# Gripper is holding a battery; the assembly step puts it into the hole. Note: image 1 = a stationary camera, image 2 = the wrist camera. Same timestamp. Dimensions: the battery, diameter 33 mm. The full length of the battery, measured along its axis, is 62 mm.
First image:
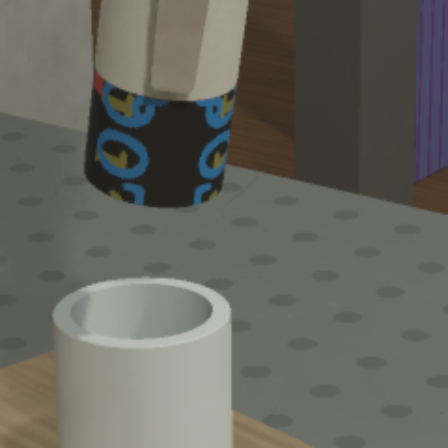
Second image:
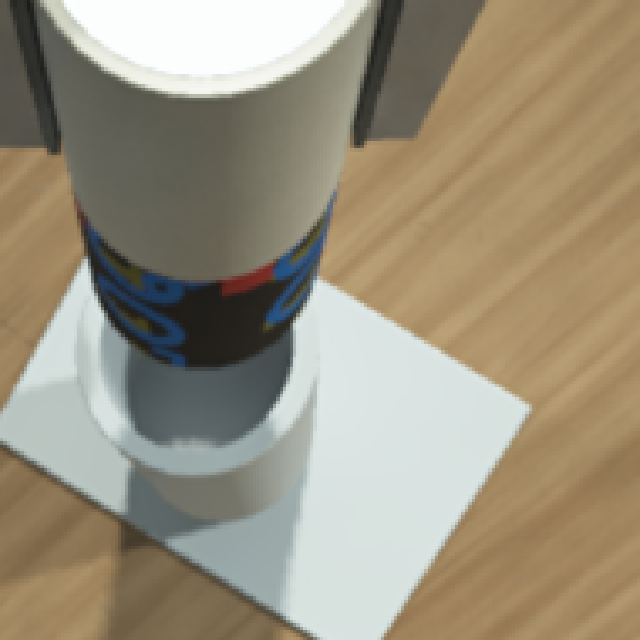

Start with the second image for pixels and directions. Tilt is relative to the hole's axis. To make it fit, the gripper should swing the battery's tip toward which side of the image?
Right
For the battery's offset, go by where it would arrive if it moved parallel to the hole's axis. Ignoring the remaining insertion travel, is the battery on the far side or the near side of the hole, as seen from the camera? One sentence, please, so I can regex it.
It is on the far side.
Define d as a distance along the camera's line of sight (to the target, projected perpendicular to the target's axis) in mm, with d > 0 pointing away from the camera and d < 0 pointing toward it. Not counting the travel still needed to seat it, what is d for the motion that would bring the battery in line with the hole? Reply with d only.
-2
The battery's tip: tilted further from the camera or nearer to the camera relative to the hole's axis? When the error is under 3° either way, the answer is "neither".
nearer
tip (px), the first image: [153, 177]
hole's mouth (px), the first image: [141, 310]
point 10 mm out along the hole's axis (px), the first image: [140, 272]
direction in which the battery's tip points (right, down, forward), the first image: [-0.11, 0.83, 0.54]
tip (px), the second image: [203, 254]
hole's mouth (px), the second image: [195, 349]
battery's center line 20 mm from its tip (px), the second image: [204, 174]
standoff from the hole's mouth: 36 mm
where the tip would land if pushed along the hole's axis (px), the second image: [221, 326]
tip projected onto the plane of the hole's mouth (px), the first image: [156, 317]
